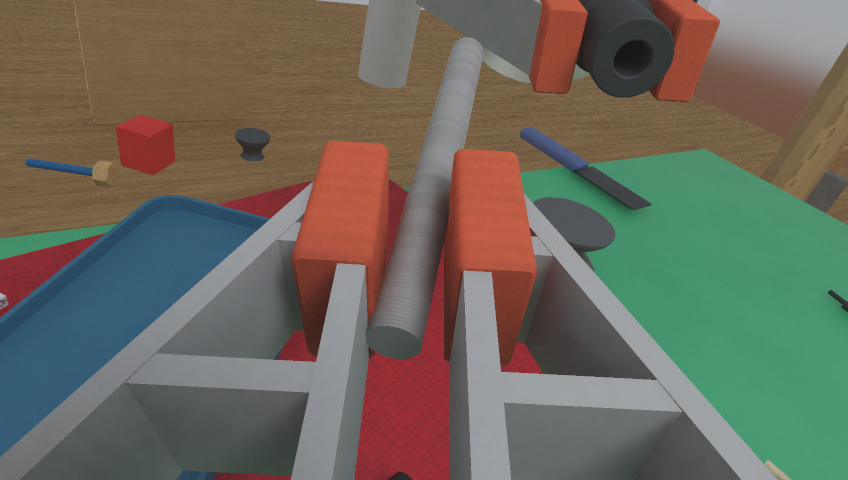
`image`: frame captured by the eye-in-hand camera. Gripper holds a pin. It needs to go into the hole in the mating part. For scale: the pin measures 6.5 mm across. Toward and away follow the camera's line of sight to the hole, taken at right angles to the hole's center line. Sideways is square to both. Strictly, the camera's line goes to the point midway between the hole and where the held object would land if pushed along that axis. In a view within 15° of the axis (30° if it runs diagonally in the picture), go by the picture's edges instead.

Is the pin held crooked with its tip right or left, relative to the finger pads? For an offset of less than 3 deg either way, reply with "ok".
Right
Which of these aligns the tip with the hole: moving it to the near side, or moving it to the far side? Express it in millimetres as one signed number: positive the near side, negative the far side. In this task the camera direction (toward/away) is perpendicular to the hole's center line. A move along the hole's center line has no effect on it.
-20
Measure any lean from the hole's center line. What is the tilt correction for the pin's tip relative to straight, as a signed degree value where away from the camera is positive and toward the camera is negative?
+2°
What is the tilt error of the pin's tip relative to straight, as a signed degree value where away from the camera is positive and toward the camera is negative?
-2°
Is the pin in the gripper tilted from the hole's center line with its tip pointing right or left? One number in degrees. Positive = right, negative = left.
12
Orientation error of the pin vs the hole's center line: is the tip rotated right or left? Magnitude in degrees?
Right, 12 deg
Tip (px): [467, 53]
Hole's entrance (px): [632, 59]
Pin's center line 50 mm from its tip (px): [423, 224]
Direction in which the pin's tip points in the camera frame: [0.17, -0.71, 0.68]
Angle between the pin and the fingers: 9 deg
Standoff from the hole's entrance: 2 mm
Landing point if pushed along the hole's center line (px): [466, 49]
